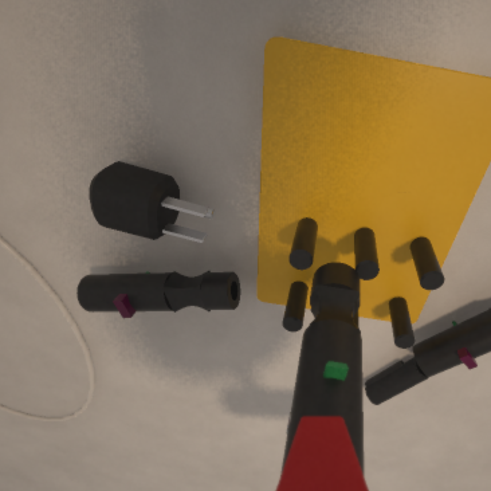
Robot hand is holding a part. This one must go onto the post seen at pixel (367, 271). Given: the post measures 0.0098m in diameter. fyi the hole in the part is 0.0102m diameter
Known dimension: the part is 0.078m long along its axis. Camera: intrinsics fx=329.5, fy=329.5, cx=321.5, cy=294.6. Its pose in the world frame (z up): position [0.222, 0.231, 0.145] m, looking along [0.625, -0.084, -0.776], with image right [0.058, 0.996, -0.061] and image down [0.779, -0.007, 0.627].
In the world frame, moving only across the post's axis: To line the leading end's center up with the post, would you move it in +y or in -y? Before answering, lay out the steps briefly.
Move right ≈ 12.6 mm, along [-0.01, 1.00, 0.00]
Move away from the camera ≈ -3.9 mm, along [1.00, 0.01, 0.00]
y: 12.6 × 1.0 + -3.9 × 0.01 = 12.6 mm
So: +y

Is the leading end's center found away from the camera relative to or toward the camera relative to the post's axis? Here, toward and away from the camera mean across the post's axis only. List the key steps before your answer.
Leading end at (336, 280), post at (367, 271)
Gap along the axis ≈ 0.6 mm
Pushed straight on, it lands at (336, 280)
Its miss has a component of 7.7 px away from the camera
Scale that way ≈ 1.99 px/mm
Offset = 7.7 / 1.99 = 3.9 mm
So: Away

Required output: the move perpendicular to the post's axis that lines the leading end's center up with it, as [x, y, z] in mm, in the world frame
[-4.0, 12.6, 0.0]

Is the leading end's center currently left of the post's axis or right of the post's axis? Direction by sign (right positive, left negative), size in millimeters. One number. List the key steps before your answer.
Leading end at (336, 280), post at (367, 271)
Gap along the axis ≈ 0.6 mm
Pushed straight on, it lands at (336, 280)
Its miss has a component of 30.9 px left
Scale that way ≈ 2.46 px/mm
Offset = 30.9 / 2.46 = 12.6 mm
So: -12.6

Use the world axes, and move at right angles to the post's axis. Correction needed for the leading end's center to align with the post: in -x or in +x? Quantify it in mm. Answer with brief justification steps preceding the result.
Move right ≈ 12.6 mm, along [-0.01, 1.00, 0.00]
Move away from the camera ≈ -3.9 mm, along [1.00, 0.01, 0.00]
x: 12.6 × -0.01 + -3.9 × 1.0 = -4.0 mm
So: -x, 4.0 mm

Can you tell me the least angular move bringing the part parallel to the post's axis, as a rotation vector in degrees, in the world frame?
[-1, -3, 0]

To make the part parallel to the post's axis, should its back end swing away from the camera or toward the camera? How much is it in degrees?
Toward, 3 degrees

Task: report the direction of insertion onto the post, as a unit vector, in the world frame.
[0.00, 0.00, -1.00]

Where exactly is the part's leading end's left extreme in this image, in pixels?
(313, 281)

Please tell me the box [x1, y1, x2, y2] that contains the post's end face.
[357, 263, 377, 279]

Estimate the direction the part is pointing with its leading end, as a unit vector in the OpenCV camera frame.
[0.08, -0.66, 0.74]

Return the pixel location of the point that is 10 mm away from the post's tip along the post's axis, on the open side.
(368, 286)

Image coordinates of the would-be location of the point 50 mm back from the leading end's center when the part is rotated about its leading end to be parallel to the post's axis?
(331, 381)
